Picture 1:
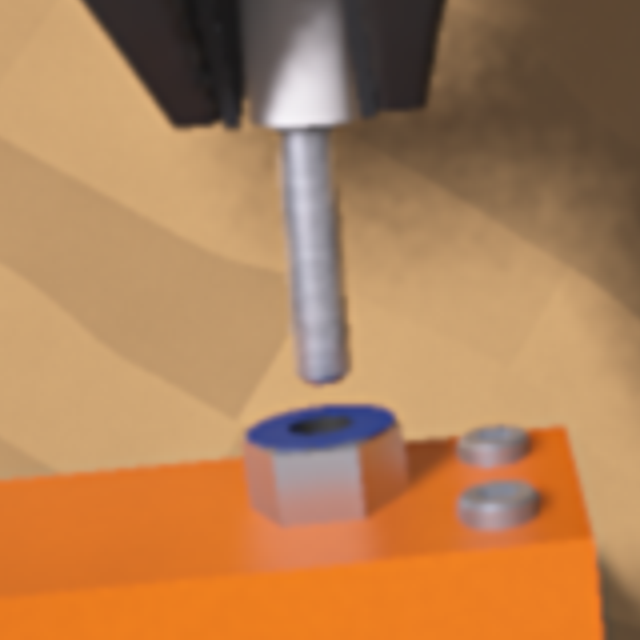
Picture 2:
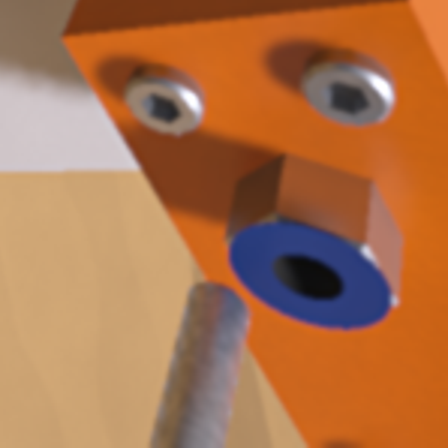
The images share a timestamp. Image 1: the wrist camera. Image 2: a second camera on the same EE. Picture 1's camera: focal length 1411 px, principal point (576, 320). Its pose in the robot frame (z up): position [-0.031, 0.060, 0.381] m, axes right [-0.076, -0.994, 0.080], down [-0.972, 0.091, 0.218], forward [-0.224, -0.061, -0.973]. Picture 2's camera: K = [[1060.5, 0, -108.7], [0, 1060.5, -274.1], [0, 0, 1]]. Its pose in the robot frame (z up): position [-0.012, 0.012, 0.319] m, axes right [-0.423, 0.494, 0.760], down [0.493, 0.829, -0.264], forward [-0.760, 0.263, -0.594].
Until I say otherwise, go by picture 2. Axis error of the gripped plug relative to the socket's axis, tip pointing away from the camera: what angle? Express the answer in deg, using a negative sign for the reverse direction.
2
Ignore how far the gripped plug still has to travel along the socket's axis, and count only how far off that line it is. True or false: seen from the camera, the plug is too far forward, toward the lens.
False
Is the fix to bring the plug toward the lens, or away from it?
Toward the lens, 2.8 mm.
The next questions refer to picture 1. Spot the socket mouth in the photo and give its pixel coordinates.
(321, 425)
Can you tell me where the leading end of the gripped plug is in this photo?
(324, 379)
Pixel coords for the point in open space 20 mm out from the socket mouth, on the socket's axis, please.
(284, 122)
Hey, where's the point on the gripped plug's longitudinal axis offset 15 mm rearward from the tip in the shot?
(307, 165)
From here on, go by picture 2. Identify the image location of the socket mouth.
(307, 276)
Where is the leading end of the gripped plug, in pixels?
(220, 296)
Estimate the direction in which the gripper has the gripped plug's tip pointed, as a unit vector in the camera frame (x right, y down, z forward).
[0.44, -0.46, 0.77]
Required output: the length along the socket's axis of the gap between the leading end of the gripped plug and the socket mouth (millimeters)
1.6 mm
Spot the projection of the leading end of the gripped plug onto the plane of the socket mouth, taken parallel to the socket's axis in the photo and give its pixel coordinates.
(225, 274)
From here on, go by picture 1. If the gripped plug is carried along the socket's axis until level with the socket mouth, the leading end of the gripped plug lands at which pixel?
(326, 402)
